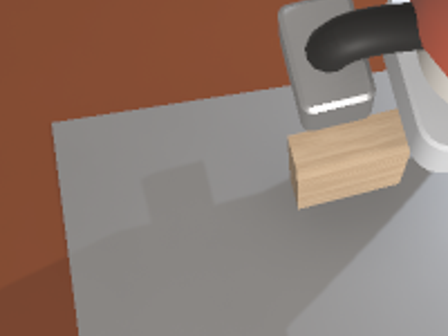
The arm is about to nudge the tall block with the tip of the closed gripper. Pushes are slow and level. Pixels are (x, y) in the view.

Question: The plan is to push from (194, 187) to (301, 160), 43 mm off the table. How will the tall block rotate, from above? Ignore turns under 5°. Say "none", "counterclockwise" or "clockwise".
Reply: none
